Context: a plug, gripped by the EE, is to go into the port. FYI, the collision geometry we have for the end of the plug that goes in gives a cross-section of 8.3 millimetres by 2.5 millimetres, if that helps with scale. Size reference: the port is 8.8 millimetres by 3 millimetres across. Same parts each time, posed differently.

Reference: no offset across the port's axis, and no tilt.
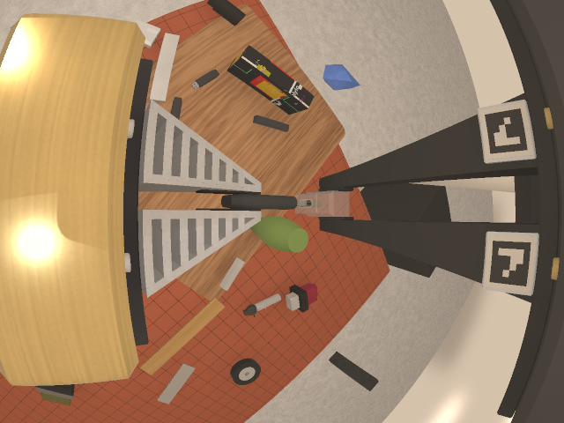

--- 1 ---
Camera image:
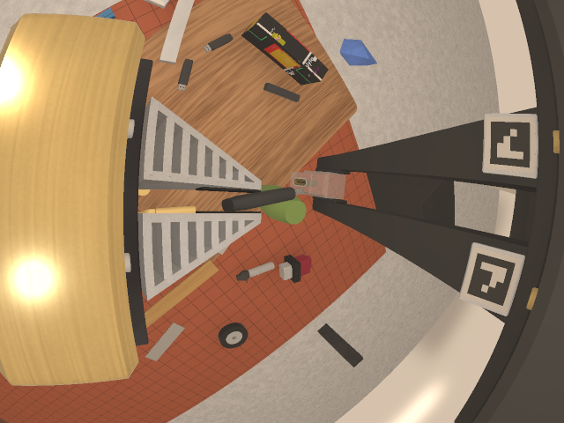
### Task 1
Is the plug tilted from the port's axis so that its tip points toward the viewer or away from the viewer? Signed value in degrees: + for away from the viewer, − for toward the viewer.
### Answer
6

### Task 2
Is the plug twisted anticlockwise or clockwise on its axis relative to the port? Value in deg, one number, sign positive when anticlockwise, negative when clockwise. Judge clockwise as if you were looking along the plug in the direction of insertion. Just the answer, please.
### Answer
9

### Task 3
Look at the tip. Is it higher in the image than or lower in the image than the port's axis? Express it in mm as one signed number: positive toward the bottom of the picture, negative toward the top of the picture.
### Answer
4.5
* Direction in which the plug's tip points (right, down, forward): [0.74, -0.19, 0.64]
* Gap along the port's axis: 0.6 mm

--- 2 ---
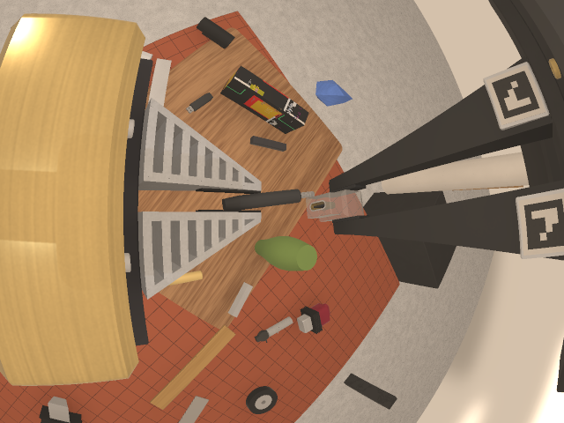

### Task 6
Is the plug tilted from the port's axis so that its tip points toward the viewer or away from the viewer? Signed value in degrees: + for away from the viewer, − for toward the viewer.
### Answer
-17

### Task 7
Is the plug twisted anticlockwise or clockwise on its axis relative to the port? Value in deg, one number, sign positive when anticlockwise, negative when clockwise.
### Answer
-8

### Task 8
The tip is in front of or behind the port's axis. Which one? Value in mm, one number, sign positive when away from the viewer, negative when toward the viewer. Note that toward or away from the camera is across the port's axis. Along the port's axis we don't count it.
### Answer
1.5

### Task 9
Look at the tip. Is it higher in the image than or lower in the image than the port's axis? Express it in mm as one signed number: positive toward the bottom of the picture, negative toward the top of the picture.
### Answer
-4.9
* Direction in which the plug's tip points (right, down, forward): [0.93, -0.13, 0.33]
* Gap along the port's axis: 3.2 mm

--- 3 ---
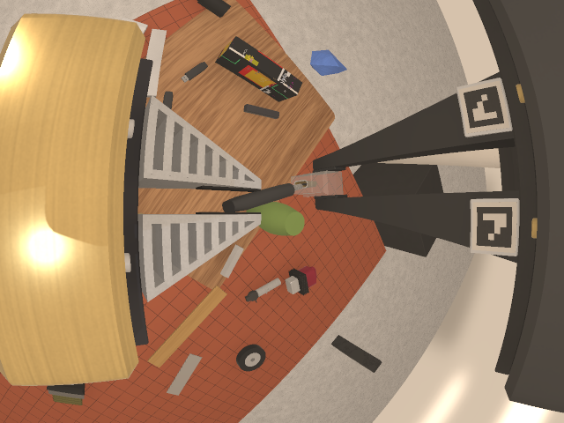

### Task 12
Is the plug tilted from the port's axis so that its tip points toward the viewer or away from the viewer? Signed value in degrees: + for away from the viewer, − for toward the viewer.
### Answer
4

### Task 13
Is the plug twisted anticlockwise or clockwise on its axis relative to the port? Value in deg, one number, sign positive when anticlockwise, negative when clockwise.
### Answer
2

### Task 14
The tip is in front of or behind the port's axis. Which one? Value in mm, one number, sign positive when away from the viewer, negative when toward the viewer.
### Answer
-4.3

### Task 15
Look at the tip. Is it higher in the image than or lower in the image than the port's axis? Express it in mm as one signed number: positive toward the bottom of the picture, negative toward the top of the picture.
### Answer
1.3
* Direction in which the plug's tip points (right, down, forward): [0.72, -0.26, 0.65]
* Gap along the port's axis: 6.7 mm

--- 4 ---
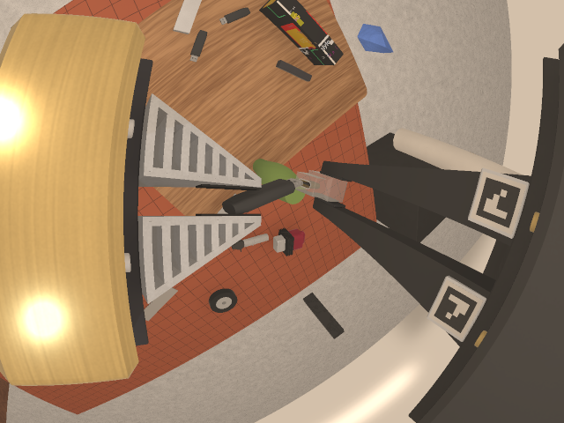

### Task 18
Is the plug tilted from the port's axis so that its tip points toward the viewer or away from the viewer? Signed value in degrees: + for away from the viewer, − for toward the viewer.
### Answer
6

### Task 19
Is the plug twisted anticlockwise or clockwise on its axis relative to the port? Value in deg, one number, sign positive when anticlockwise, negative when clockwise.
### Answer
4

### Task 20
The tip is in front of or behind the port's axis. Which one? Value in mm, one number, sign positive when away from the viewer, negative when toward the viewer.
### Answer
-4.9

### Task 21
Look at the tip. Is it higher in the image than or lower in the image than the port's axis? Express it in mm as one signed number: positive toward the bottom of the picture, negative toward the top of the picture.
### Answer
-0.7
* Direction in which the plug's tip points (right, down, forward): [0.72, -0.34, 0.61]
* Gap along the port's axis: 9.2 mm

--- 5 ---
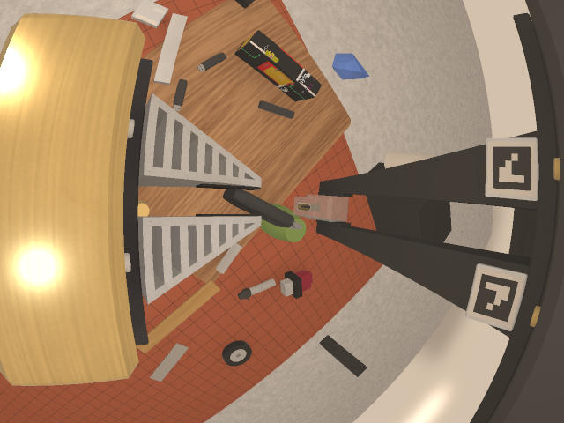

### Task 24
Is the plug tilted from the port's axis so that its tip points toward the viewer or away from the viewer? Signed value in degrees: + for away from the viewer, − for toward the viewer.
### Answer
4

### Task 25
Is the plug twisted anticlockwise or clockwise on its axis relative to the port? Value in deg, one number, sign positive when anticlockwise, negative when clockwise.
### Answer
6

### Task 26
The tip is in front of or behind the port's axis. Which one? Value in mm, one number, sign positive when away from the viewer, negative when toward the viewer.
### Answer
0.6

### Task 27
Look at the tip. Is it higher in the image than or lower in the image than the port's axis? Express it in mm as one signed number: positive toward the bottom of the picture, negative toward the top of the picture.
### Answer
9.2
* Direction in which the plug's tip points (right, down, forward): [0.70, 0.37, 0.61]
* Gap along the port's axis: 4.4 mm
